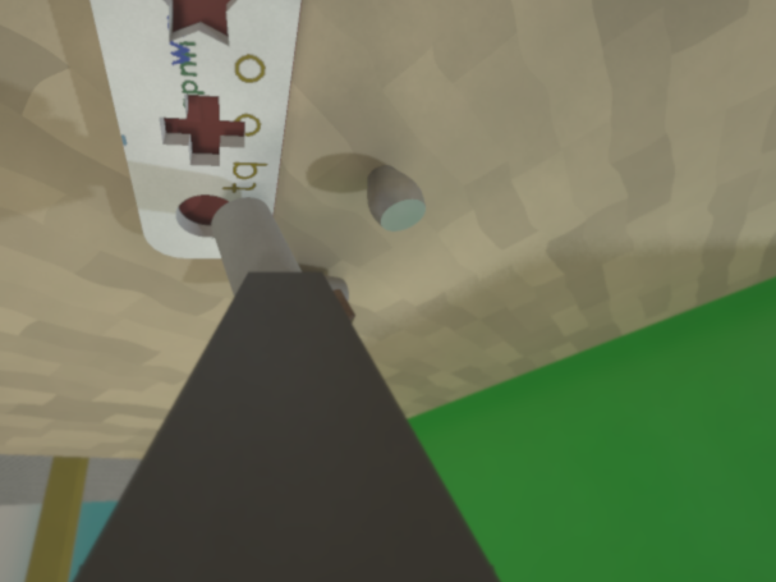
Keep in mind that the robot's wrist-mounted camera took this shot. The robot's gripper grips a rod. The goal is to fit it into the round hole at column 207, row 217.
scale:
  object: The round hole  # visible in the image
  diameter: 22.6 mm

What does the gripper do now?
Swing the rod's back end 16 degrees to the left and 3 degrees further from the camera, pivoting on its leading end. Move the rod 11.7 mm to the left and 9.4 mm further from the camera. Then slide it straight in.
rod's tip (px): [241, 220]
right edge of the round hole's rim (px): [238, 218]
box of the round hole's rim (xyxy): [175, 194, 238, 237]
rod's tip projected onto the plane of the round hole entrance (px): [241, 199]
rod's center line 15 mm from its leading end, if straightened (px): [241, 256]
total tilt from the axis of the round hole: 16 degrees
